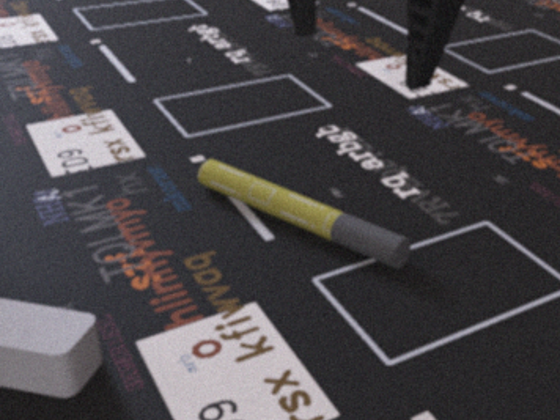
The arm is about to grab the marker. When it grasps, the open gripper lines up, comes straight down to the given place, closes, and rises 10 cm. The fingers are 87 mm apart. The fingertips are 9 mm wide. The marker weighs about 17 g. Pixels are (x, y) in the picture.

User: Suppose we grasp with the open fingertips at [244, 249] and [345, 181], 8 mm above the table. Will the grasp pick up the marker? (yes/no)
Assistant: yes
